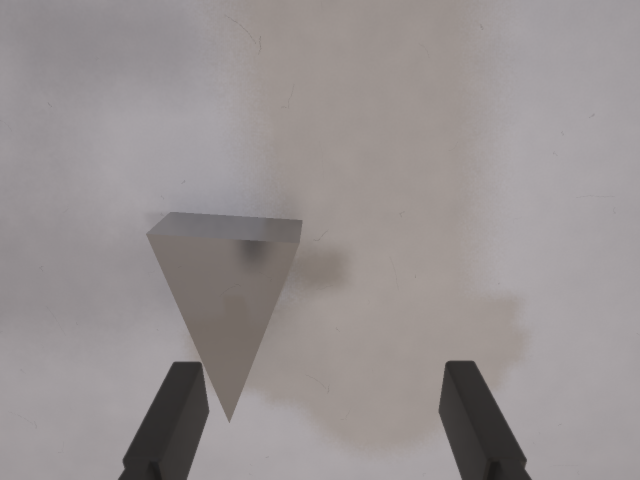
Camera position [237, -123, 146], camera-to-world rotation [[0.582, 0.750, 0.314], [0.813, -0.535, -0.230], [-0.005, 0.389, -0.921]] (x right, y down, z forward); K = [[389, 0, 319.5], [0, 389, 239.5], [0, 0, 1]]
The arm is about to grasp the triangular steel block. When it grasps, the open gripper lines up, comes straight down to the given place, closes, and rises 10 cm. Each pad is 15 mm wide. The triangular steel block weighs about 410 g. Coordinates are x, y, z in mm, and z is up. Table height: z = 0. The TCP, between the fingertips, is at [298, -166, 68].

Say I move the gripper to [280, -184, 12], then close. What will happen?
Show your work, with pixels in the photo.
Open fingertips: [180, 274] and [337, 273]
Their height above the table: 12 mm
Way in: a finger hits the triangular steel block at [165, 268].
Answer: A finger hits the triangular steel block on the way in.

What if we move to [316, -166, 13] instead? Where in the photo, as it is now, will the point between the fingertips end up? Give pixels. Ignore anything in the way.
[348, 314]

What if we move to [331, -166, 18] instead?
[370, 347]

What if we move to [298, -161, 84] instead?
[338, 430]

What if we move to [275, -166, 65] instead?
[270, 319]
